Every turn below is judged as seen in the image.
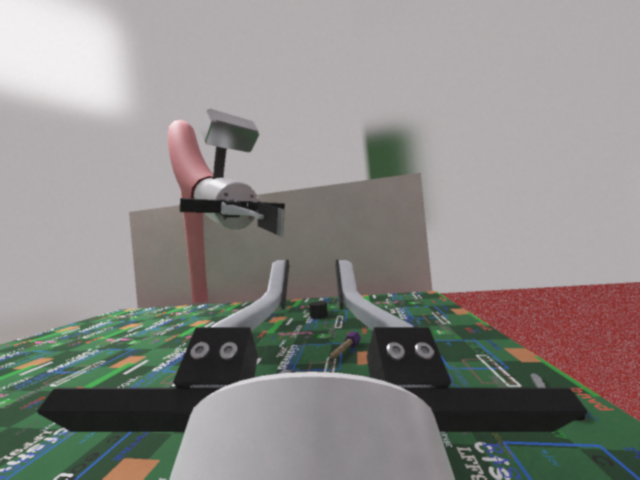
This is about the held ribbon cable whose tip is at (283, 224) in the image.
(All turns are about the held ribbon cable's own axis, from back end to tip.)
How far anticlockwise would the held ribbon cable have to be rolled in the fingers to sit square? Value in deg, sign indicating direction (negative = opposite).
-4.8
